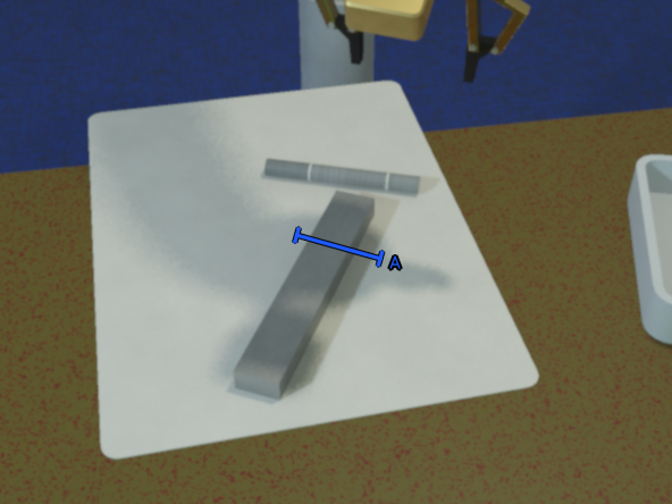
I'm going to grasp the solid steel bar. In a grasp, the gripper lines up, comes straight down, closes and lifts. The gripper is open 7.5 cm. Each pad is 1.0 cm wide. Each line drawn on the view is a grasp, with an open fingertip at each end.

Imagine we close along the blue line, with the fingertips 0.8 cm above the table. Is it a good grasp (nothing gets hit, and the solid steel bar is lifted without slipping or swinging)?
No
